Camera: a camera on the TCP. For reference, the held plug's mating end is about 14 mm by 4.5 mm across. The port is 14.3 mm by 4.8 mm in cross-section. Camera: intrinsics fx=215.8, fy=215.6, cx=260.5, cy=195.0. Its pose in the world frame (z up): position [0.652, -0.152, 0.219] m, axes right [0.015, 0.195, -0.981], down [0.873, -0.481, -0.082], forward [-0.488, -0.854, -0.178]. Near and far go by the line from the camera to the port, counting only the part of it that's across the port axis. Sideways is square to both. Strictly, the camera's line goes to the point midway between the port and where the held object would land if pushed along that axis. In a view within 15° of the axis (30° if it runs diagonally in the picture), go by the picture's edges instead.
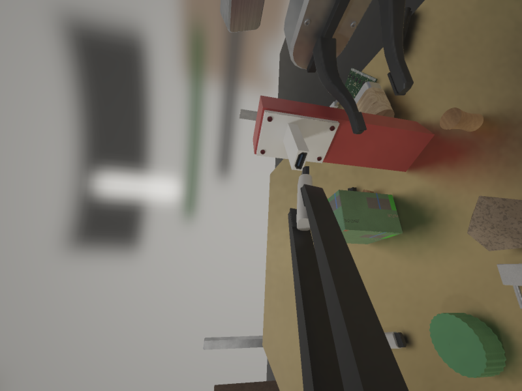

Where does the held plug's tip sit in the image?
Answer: (304, 172)
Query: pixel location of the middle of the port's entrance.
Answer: (300, 160)
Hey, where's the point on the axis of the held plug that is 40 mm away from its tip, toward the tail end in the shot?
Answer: (304, 216)
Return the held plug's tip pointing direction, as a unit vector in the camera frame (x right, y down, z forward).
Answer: [0.13, -0.78, 0.61]
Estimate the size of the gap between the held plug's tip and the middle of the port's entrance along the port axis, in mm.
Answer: 15.9 mm
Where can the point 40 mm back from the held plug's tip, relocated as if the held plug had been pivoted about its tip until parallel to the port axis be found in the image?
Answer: (319, 210)
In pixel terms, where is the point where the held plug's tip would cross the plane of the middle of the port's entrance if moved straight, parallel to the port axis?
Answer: (300, 160)
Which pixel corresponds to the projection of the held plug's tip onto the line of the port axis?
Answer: (304, 172)
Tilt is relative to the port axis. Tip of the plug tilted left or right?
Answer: Right
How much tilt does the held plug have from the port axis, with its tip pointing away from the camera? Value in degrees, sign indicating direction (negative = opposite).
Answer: -3.9
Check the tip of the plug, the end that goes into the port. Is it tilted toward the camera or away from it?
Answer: Toward the camera
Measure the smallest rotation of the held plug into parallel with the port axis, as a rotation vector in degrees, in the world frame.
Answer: [-3, 9, 11]
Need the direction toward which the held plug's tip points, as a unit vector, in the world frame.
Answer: [-0.98, -0.12, -0.17]
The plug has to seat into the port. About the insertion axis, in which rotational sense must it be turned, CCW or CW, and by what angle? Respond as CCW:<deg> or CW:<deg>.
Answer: CW:10.9
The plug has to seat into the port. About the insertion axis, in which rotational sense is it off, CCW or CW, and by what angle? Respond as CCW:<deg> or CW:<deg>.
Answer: CCW:10.9
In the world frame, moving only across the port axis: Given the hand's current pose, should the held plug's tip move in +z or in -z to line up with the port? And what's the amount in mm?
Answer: 0.0 mm
